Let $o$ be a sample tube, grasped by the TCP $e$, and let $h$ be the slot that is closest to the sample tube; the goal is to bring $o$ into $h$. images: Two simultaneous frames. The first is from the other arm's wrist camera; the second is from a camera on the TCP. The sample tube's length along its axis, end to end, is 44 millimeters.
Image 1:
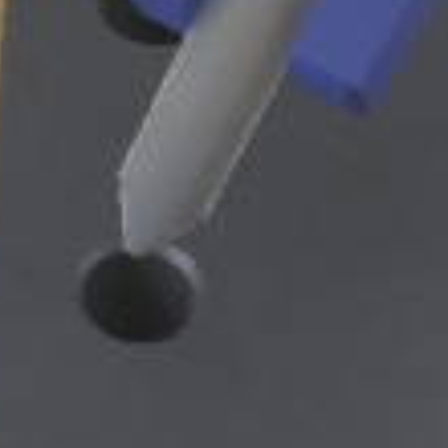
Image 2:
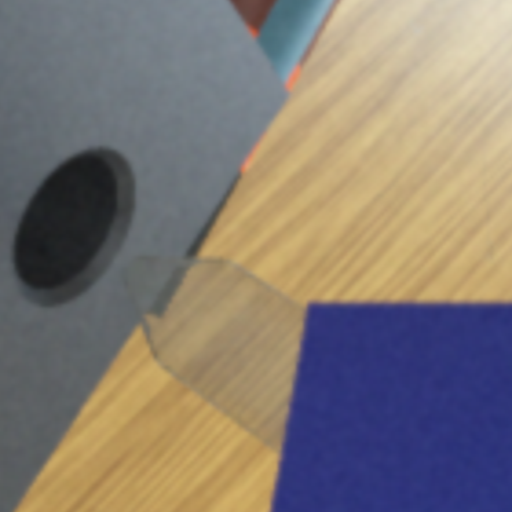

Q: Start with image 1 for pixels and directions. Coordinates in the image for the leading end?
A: (135, 248)
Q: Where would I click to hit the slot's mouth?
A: (139, 290)
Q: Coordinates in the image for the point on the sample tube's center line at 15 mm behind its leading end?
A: (194, 133)
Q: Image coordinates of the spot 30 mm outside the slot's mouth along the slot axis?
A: (190, 73)
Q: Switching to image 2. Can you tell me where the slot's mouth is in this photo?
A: (76, 227)
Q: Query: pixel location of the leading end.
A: (134, 270)
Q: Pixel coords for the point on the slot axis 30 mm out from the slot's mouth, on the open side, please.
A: (420, 410)
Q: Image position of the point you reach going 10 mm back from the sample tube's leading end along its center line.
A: (221, 330)
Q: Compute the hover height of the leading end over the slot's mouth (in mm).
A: 5
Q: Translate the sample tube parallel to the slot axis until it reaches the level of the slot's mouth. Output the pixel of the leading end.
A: (79, 240)
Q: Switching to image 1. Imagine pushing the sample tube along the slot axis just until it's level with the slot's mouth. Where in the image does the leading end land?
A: (127, 284)
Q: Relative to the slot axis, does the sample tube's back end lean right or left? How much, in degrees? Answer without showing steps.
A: 10.5° right
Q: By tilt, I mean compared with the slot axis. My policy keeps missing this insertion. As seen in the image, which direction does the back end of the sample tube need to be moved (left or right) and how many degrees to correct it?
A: Left, 10.5 degrees
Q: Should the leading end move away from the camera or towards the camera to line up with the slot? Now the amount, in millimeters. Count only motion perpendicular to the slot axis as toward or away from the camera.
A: 0 mm
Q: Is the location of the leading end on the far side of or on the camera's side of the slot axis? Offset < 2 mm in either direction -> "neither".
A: neither
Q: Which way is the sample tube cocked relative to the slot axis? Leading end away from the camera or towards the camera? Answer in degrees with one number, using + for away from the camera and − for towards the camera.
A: -8.2
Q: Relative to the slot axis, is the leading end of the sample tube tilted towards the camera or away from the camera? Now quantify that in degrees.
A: 8.2° towards
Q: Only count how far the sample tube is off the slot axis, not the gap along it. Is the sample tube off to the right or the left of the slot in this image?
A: The left
